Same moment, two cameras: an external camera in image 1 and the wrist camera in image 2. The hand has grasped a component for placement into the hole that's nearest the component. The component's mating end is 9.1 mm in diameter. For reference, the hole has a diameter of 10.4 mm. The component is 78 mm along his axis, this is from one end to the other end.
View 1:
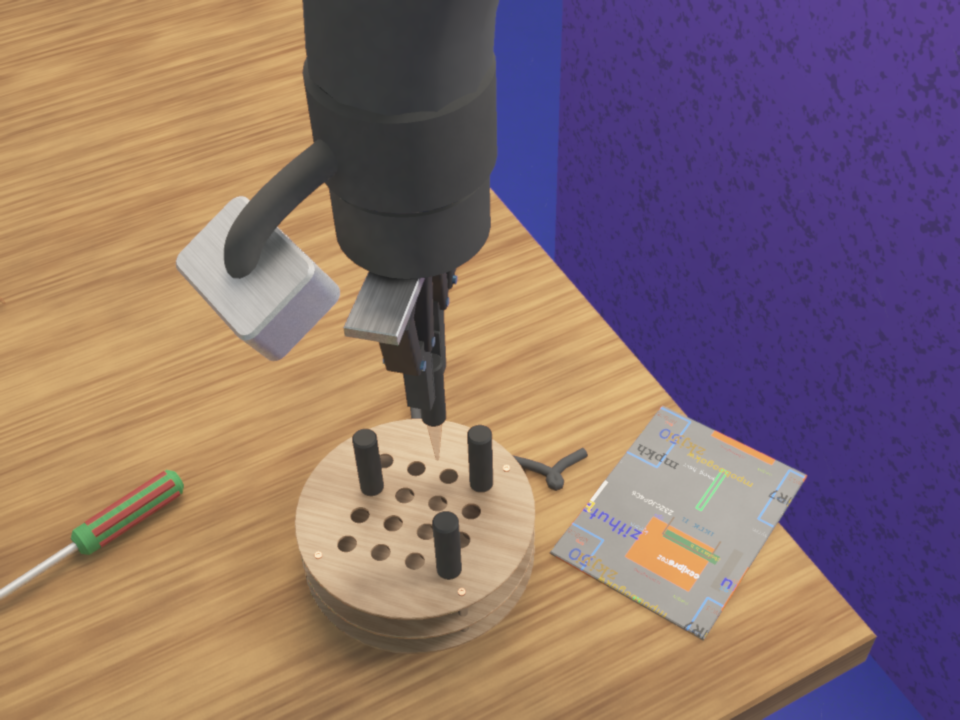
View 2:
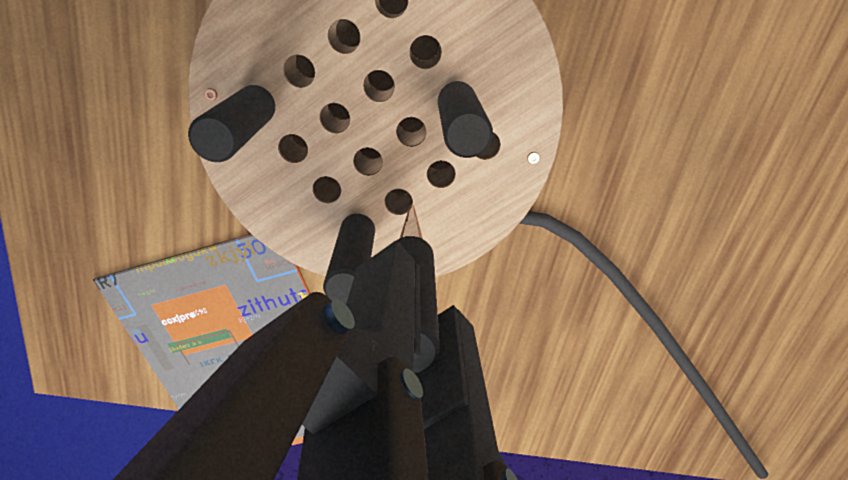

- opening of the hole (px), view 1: [448, 476]
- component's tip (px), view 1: [437, 459]
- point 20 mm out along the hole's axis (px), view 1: [446, 453]
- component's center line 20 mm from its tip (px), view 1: [435, 435]
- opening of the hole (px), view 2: [398, 201]
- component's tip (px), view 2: [411, 207]
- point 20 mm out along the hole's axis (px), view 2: [396, 225]
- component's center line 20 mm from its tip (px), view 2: [411, 232]
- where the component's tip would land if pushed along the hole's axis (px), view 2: [412, 193]
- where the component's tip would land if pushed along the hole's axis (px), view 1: [438, 473]

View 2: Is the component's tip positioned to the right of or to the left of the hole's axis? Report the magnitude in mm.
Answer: right, 4.7 mm

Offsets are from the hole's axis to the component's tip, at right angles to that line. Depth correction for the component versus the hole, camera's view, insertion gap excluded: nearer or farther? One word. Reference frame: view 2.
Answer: farther

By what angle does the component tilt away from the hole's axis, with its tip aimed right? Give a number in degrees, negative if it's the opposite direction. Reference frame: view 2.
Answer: 0.2
